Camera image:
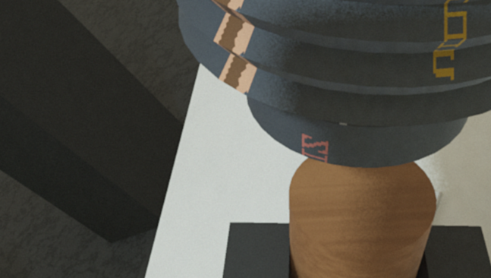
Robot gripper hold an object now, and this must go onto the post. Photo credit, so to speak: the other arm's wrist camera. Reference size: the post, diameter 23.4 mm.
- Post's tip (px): (362, 193)
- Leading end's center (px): (357, 89)
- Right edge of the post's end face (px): (436, 202)
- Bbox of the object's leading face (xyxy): [247, 30, 468, 169]
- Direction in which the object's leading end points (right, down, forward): [-0.02, 0.68, 0.73]
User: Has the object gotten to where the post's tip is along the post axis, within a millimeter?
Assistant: No
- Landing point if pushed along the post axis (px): (347, 180)
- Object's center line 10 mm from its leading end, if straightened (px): (363, 23)
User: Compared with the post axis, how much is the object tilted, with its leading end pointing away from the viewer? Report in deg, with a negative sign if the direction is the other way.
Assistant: 0
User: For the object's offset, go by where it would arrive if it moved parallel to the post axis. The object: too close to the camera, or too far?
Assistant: Too far
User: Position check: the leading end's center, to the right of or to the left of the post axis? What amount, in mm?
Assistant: Left, 2.5 mm
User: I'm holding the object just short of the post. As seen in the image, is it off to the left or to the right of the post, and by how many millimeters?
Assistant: To the left, 2.5 mm
